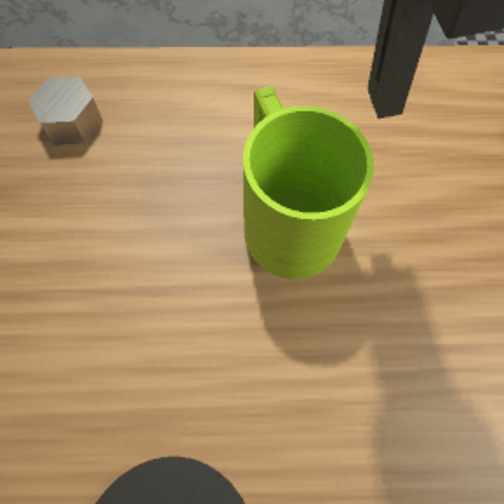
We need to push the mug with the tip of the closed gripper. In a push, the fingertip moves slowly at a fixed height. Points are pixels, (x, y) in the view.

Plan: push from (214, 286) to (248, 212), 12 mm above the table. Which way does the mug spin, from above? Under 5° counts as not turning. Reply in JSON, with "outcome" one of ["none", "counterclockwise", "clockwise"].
{"outcome": "clockwise"}
